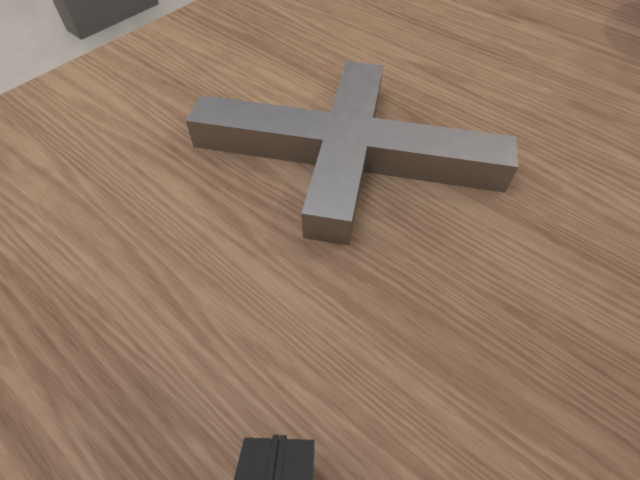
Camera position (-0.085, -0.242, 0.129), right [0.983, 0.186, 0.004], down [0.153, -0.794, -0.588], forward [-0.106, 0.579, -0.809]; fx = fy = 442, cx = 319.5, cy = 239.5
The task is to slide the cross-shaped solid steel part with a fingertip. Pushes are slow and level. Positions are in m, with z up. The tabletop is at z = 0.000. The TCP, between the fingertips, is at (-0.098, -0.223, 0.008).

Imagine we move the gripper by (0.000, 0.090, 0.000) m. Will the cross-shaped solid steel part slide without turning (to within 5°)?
Yes

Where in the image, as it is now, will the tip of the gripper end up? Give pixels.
(337, 192)

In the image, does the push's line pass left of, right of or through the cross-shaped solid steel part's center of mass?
Through it
